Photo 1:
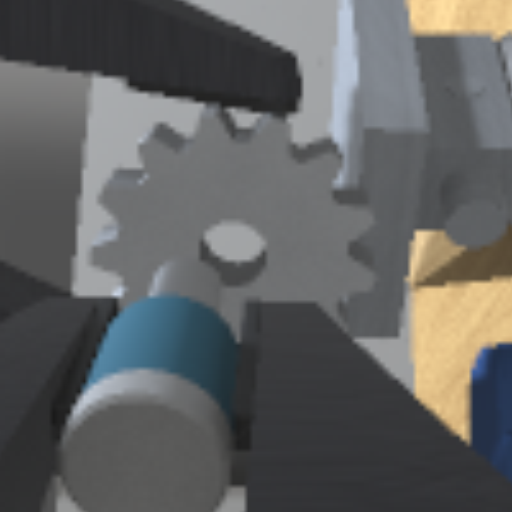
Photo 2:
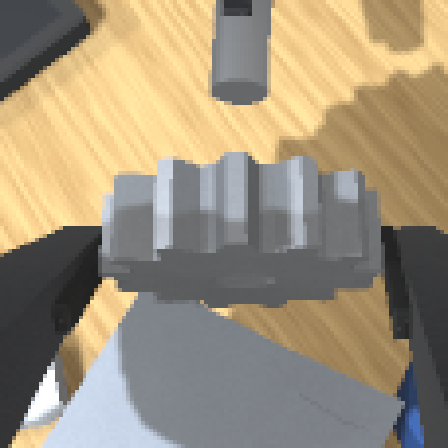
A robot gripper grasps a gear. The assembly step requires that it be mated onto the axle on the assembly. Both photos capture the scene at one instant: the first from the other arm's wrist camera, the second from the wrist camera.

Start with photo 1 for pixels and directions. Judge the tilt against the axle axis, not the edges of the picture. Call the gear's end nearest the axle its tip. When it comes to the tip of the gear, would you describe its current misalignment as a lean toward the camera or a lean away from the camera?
Toward
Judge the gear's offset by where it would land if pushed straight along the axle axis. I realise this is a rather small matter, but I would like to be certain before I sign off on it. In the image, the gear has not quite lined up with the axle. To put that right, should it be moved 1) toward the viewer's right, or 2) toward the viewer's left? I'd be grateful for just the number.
2
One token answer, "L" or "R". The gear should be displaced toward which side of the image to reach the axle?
L
